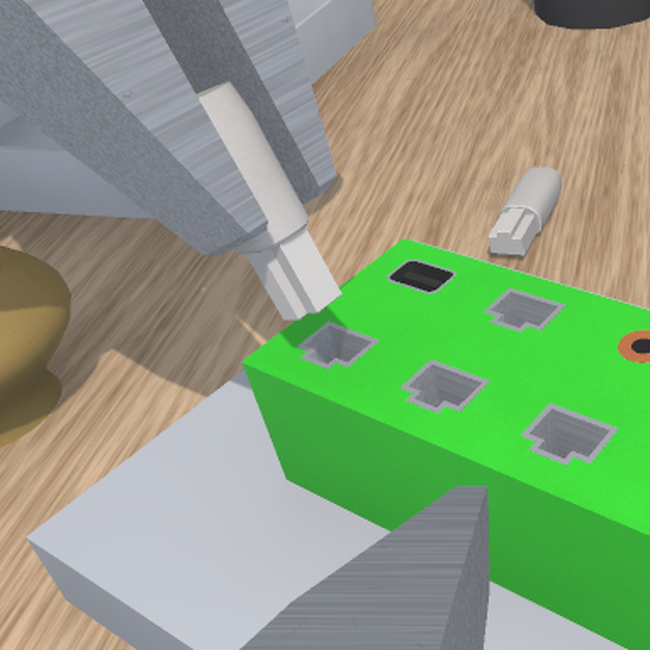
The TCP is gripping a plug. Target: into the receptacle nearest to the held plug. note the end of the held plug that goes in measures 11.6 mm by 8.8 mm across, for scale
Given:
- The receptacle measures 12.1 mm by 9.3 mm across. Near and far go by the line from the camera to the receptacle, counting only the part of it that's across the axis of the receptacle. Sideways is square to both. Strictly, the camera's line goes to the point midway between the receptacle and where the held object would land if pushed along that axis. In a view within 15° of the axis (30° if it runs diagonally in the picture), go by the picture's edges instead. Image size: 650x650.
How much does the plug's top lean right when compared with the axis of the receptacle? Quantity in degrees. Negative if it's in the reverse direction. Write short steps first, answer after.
Lower end at (312, 305)
10 mm back along its center line: (287, 260)
If it were straight, that would be at (299, 262)
The difference has a component of 10.9 px left
At about 5.52 px/mm, that's 10.9 / 5.52 = 2.0 mm
Its top leans asin(2.0 / 10) = 12° that way, so its lower end points right
Answer: -12
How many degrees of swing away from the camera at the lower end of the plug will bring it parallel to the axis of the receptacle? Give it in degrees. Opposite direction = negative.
16
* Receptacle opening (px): (338, 343)
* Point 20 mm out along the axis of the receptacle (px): (313, 261)
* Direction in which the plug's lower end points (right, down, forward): [0.38, 0.85, 0.38]
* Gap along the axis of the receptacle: 11.7 mm
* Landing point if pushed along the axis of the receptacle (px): (327, 352)
